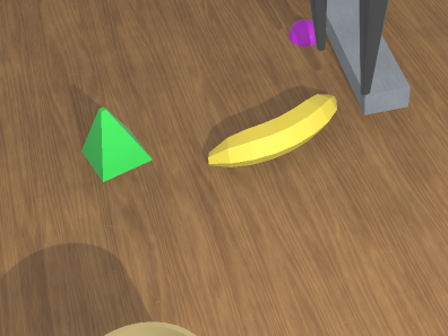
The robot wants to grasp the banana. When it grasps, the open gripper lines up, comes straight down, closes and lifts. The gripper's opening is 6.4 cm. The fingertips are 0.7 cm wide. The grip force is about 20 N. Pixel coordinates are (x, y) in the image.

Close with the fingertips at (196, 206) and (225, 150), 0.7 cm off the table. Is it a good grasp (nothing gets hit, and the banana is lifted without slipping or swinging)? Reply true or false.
false
